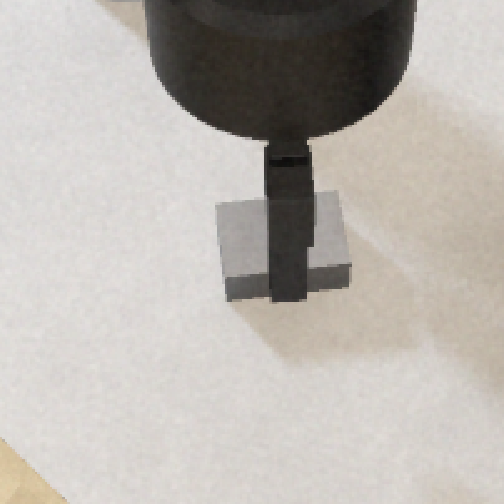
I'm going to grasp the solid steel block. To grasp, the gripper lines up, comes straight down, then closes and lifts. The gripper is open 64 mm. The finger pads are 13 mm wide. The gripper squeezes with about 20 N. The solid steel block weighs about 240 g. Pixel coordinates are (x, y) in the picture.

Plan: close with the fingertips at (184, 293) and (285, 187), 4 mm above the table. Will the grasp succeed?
No
